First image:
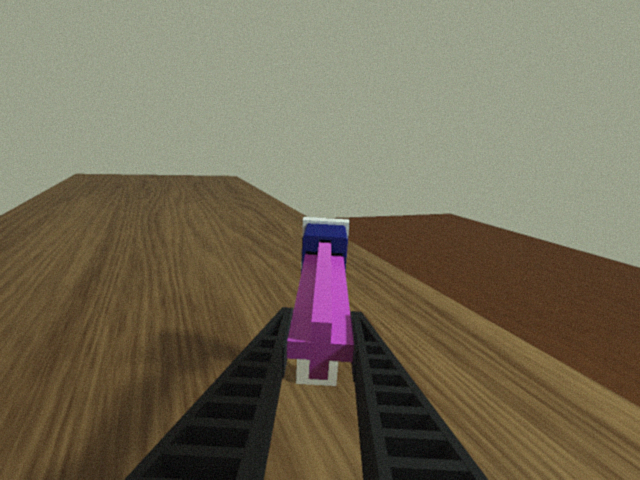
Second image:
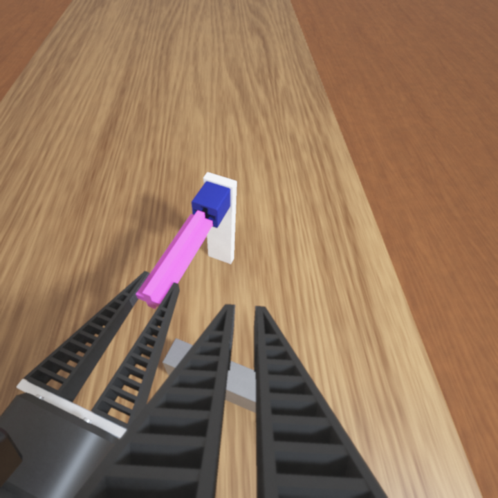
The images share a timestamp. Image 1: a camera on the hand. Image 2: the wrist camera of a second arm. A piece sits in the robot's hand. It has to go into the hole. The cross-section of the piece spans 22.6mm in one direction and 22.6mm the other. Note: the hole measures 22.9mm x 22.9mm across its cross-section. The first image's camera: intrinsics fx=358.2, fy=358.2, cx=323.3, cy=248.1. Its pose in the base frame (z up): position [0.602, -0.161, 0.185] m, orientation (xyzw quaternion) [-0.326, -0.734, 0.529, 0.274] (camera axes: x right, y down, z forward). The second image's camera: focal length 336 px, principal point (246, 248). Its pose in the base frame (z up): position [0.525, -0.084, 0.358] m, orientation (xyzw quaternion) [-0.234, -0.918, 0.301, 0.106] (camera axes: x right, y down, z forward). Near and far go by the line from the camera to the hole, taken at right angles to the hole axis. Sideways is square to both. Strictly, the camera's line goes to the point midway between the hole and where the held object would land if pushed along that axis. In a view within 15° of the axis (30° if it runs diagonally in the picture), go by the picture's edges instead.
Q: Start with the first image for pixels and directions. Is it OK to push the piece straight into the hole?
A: Yes. It's lined up and straight, so slide it straight in.
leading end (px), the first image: (323, 261)
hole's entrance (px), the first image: (324, 257)
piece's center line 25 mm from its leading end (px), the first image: (323, 276)
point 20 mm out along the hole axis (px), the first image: (323, 269)
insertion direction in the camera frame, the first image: [0.01, -0.29, 0.96]
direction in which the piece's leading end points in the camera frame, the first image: [0.01, -0.29, 0.96]
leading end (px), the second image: (201, 219)
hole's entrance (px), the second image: (204, 215)
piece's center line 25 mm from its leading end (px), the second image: (189, 238)
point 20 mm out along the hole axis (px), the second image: (195, 229)
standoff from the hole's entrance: 6.5 mm
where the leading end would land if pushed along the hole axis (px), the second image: (204, 215)
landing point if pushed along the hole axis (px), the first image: (324, 257)
